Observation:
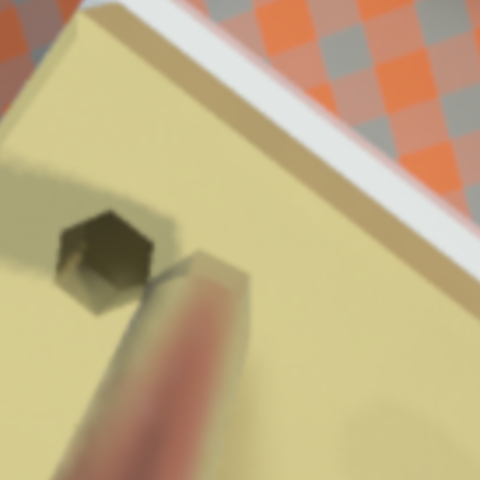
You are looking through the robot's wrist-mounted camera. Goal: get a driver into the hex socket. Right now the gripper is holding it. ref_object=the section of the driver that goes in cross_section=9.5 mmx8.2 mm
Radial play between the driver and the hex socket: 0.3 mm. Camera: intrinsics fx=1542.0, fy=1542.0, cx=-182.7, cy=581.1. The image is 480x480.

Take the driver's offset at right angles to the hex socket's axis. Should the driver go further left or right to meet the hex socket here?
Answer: left
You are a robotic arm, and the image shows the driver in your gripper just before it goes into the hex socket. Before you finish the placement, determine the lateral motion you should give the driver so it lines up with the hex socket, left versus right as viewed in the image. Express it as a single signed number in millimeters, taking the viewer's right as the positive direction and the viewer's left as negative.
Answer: -11 mm
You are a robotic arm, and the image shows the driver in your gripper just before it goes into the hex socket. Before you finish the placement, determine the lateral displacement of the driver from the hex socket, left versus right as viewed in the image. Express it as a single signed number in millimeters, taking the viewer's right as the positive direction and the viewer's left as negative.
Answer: +11 mm
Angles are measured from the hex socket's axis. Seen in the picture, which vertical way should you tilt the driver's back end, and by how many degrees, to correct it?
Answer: Up, 3°
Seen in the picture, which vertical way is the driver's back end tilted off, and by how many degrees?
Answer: Down, 3°
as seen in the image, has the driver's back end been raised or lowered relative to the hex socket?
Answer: it's been lowered.
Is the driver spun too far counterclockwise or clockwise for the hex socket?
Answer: Counterclockwise
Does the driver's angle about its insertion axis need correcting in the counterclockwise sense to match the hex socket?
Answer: No.
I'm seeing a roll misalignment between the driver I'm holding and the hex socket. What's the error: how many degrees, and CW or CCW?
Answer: 11° CCW
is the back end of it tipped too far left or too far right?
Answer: right
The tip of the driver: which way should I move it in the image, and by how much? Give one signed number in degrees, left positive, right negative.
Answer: -4°
